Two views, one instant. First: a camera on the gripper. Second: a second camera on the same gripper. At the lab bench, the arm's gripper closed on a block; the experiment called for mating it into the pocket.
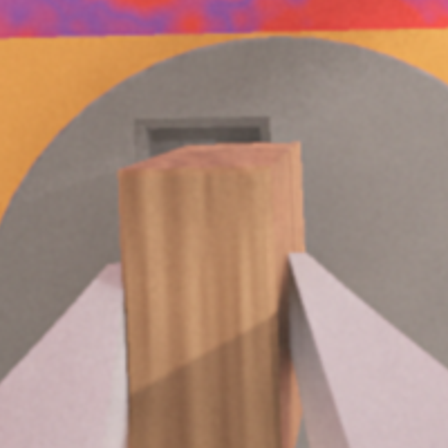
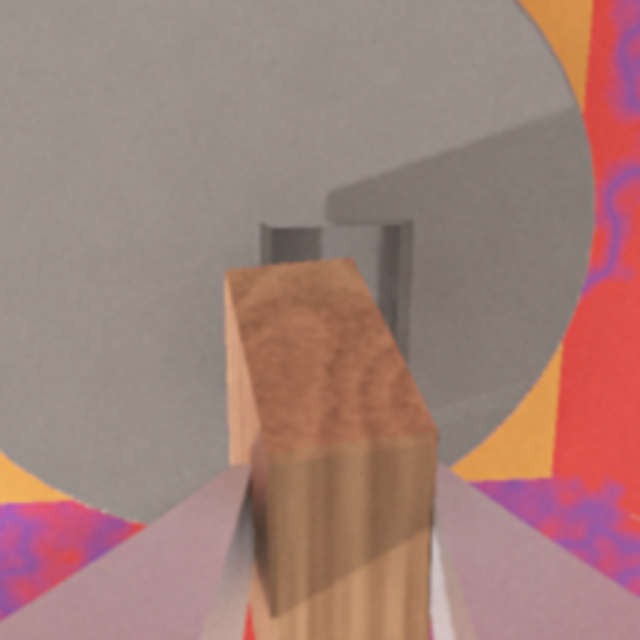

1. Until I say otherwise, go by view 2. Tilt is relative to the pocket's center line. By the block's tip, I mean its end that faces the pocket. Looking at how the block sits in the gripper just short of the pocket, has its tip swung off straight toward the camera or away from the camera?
Its tip has swung 2° toward the camera.

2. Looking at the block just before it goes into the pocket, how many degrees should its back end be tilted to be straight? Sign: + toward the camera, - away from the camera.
+2°

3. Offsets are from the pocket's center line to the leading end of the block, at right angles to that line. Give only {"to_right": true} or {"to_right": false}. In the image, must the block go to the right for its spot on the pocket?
{"to_right": true}

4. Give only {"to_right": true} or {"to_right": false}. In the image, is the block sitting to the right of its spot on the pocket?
{"to_right": false}

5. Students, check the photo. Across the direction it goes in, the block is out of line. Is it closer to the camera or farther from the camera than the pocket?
Closer

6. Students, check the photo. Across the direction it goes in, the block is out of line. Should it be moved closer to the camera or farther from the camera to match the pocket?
Farther

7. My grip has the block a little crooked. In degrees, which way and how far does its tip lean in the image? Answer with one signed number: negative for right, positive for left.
6°

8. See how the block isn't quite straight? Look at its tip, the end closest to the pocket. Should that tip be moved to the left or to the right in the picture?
Right
